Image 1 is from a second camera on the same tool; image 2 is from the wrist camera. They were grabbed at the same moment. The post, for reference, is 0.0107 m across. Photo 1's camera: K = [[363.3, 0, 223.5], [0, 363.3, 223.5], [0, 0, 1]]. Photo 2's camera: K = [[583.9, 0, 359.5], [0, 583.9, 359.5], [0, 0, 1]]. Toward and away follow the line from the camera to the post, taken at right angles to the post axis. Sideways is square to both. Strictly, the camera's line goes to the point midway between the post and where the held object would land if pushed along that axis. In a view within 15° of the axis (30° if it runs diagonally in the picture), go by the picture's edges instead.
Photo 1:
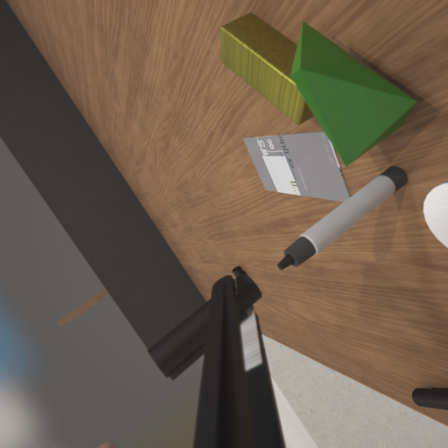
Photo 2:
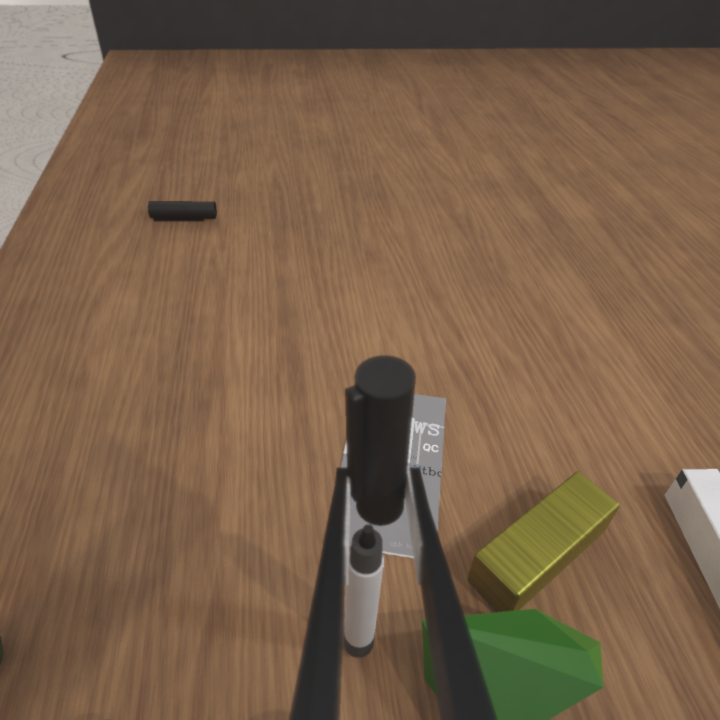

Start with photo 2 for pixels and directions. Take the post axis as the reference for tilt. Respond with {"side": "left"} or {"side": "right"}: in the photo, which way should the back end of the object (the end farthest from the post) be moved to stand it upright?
{"side": "right"}
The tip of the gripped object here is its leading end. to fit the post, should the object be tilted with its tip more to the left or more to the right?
left
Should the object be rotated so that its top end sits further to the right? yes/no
yes
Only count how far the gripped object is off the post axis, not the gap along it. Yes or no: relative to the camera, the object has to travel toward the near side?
No
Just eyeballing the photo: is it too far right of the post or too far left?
It's too far right.
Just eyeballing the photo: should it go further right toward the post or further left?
It should go further left.
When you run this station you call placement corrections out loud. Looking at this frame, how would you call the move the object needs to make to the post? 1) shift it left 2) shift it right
1
